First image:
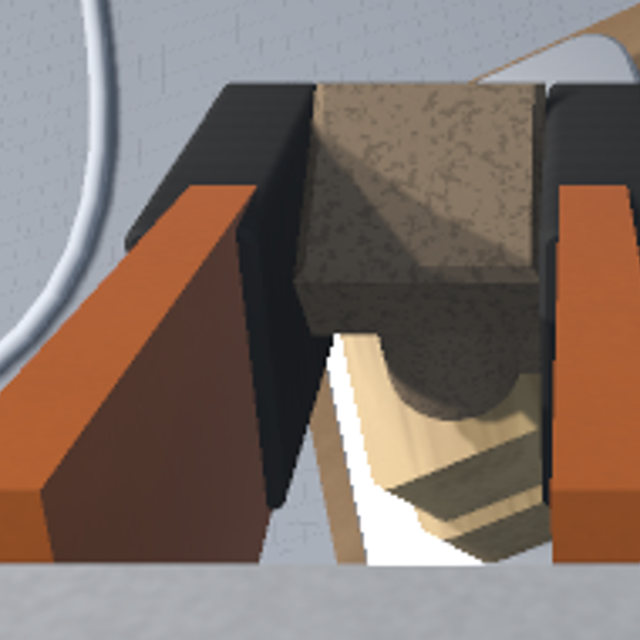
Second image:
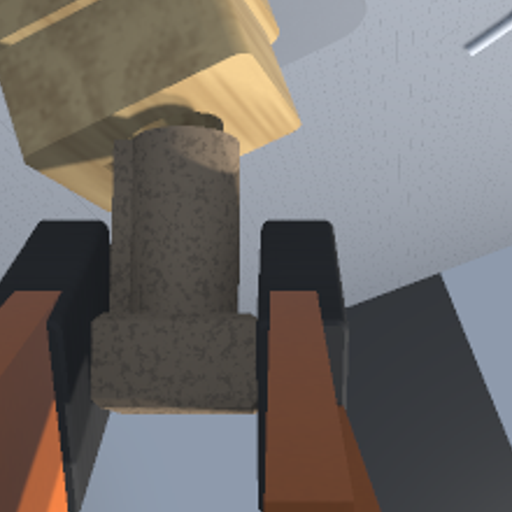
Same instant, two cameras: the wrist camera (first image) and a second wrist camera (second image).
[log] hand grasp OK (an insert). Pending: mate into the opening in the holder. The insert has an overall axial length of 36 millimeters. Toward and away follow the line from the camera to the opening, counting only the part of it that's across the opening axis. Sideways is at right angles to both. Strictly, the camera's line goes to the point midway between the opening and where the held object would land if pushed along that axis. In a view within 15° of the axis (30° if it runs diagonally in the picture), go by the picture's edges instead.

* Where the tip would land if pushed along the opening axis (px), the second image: (178, 121)
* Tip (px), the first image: (454, 358)

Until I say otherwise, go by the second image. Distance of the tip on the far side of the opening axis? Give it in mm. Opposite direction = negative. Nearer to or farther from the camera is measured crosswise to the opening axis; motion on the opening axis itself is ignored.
-5

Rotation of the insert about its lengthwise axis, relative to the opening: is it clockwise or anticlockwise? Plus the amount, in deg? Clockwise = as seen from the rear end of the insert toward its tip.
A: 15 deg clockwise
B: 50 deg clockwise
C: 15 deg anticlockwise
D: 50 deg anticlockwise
A

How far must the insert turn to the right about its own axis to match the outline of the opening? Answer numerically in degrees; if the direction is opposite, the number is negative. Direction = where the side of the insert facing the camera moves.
-15
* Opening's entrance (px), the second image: (171, 142)
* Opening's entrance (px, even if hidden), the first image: (482, 319)

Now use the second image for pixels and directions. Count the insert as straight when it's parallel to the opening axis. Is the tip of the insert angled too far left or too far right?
Too far right

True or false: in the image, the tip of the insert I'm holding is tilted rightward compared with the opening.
True
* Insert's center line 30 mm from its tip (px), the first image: (429, 208)
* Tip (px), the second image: (186, 143)
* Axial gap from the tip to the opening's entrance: 3 mm
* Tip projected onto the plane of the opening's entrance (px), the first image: (467, 368)
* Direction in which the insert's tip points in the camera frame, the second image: [0.00, -0.99, 0.14]
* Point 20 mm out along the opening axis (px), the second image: (217, 270)
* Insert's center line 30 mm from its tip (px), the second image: (183, 365)

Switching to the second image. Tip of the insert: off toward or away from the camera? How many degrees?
Toward, 5°

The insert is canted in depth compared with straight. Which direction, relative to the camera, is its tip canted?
Toward the camera
